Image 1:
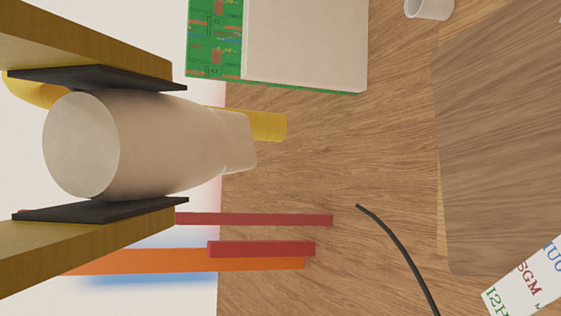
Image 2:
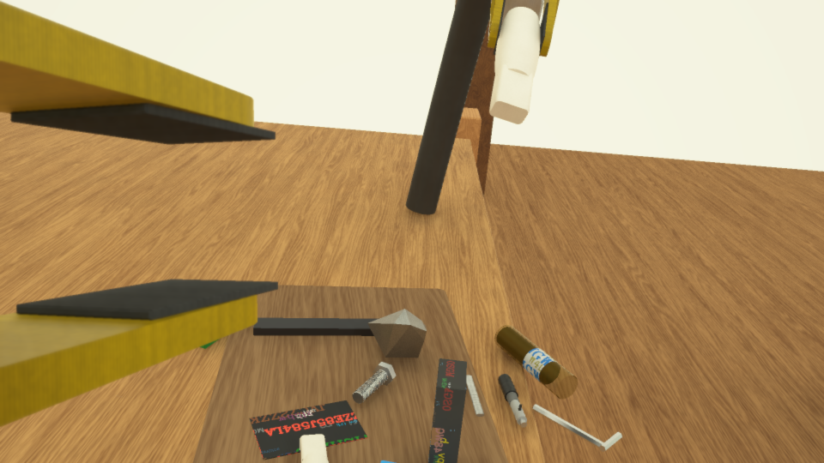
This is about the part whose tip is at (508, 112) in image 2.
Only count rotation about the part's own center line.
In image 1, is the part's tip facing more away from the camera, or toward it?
Away
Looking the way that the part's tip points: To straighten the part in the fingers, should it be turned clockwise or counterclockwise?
Clockwise
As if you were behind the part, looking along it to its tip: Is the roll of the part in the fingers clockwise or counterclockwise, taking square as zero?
Counterclockwise
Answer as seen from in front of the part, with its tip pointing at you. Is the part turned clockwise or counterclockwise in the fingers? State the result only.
Clockwise
